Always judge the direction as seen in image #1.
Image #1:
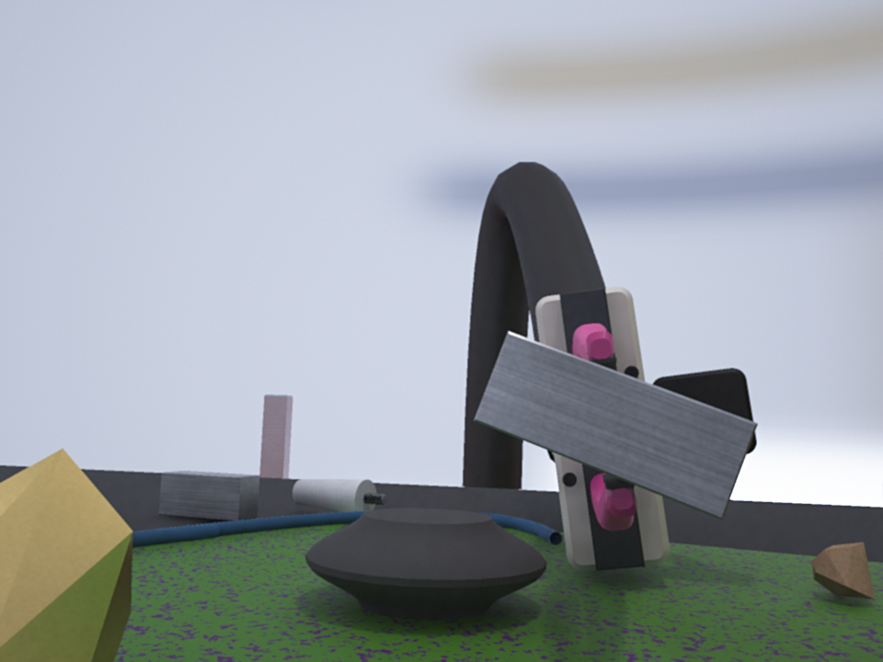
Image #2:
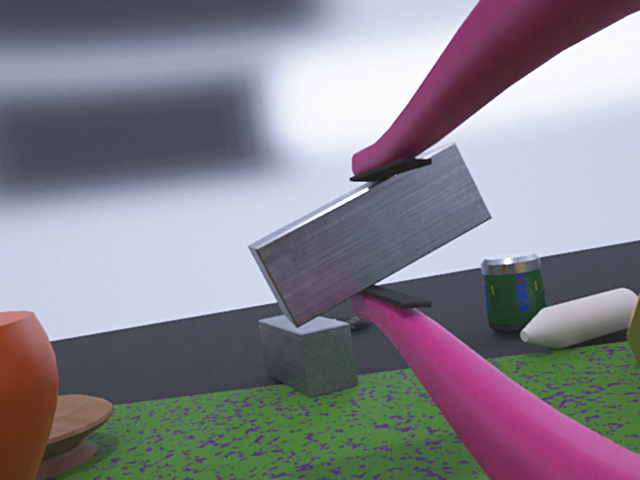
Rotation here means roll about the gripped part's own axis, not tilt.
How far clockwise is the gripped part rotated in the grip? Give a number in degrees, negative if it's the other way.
28

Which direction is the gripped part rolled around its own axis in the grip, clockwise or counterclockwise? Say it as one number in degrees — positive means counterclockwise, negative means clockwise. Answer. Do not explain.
-28
